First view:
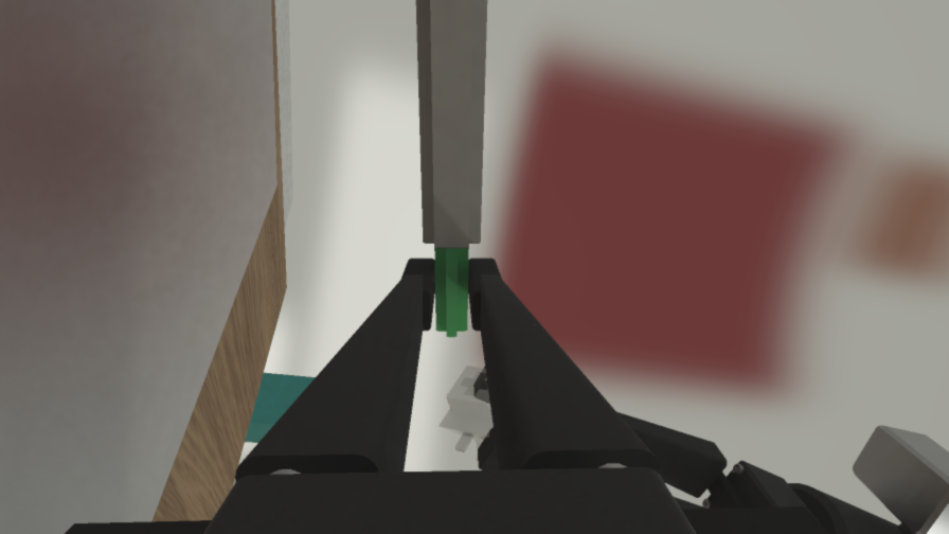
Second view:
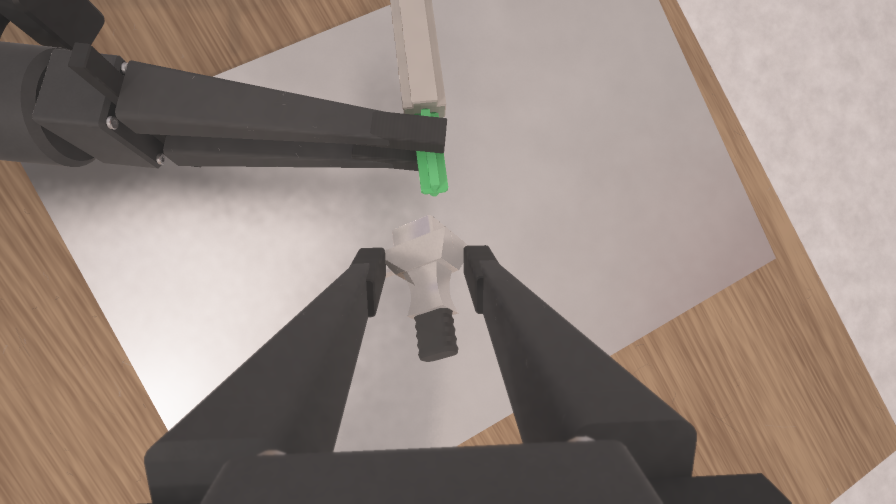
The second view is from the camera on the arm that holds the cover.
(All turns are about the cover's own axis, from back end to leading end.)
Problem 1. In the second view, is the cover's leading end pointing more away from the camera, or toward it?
Away
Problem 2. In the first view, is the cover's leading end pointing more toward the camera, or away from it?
Toward
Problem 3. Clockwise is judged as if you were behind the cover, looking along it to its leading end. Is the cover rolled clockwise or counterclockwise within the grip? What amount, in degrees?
30° counterclockwise
